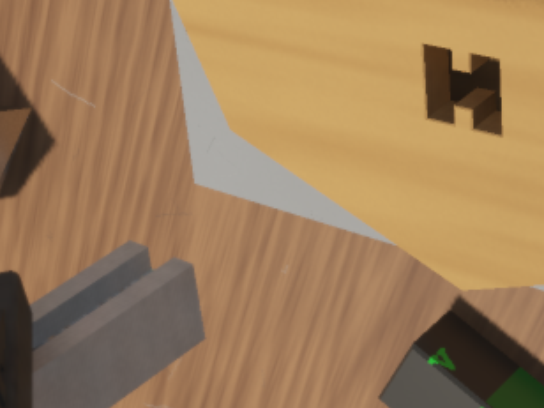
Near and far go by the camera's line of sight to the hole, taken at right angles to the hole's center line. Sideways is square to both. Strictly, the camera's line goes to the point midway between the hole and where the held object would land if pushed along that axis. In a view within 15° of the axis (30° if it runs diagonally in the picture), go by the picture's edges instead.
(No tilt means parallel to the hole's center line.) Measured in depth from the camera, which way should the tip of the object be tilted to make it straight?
Away from the camera
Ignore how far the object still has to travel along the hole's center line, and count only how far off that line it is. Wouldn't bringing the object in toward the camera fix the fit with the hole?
Yes
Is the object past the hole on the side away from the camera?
Yes
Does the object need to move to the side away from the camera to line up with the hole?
No
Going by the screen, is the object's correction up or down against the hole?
The correction is down on the screen.
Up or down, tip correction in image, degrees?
Up 2°
